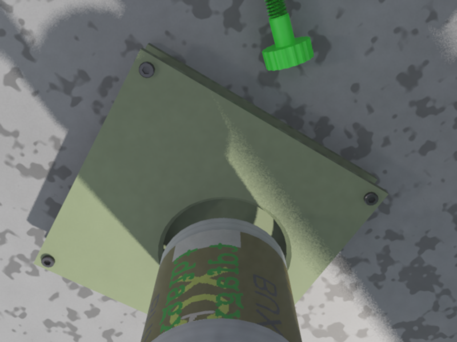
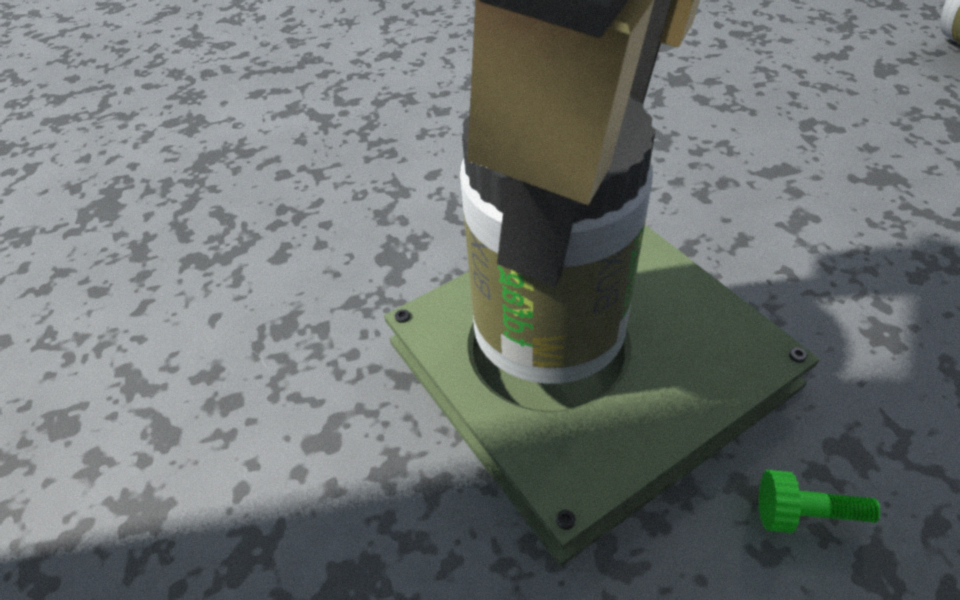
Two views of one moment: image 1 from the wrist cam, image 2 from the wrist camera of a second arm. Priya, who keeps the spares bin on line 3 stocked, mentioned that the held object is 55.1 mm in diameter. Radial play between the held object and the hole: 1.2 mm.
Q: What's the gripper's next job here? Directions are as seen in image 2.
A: It's lined up and straight, so push it straight in.
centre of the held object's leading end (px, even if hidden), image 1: (223, 269)
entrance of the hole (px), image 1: (224, 256)
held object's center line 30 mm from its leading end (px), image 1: (222, 319)
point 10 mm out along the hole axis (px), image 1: (224, 269)
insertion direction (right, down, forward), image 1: [0.00, -0.40, 0.92]
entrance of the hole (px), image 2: (548, 342)
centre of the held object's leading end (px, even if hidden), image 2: (549, 324)
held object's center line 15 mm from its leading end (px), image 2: (550, 297)
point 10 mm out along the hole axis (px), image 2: (549, 325)
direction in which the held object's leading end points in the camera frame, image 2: [0.05, 0.66, 0.75]
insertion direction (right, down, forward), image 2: [0.05, 0.66, 0.75]
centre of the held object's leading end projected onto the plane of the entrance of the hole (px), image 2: (548, 341)
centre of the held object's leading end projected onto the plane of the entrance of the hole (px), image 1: (223, 256)

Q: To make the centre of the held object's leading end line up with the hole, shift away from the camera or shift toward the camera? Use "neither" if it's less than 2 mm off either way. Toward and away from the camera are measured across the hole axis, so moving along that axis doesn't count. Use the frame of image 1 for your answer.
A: neither
